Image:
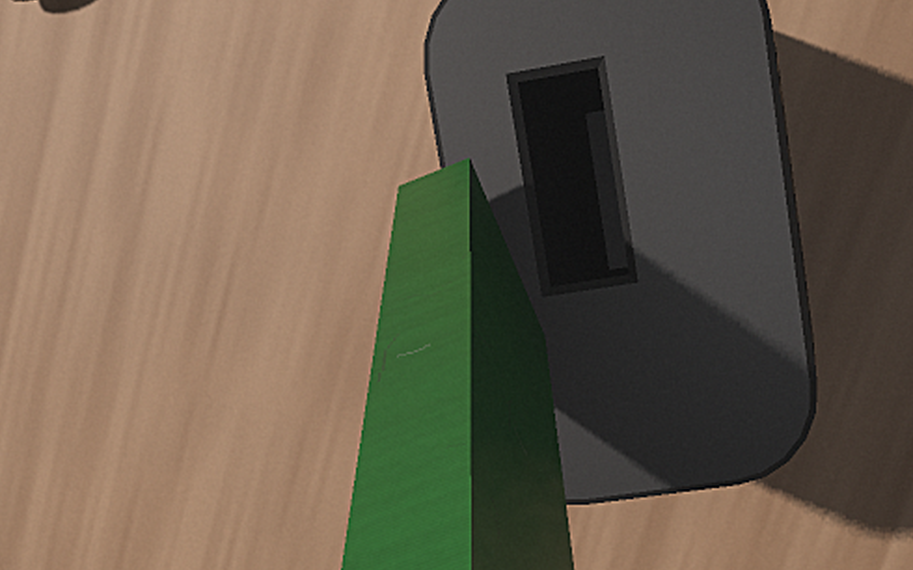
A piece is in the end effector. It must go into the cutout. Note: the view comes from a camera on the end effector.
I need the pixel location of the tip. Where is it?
(473, 263)

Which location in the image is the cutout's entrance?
(572, 179)

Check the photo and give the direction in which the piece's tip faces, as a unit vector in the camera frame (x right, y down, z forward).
[-0.08, -0.48, 0.87]

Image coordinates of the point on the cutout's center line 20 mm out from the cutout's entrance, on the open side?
(541, 174)

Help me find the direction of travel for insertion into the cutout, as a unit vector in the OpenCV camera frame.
[0.14, -0.21, 0.97]

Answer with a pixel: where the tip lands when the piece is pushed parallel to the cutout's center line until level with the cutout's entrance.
(484, 261)

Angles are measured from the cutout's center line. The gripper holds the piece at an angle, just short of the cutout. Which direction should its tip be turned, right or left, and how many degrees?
Right, 12 degrees

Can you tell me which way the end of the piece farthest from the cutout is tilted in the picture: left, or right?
Right

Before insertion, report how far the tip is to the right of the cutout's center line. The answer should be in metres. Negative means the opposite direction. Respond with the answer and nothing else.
-0.0102

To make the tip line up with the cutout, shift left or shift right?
right

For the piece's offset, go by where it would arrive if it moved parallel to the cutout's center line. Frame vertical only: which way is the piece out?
Toward the bottom

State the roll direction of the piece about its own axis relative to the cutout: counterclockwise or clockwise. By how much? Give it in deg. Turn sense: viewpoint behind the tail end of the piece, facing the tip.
counterclockwise, 11°

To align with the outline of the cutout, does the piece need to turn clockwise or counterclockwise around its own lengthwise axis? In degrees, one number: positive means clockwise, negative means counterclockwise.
11

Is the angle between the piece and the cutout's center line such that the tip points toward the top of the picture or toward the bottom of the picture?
up
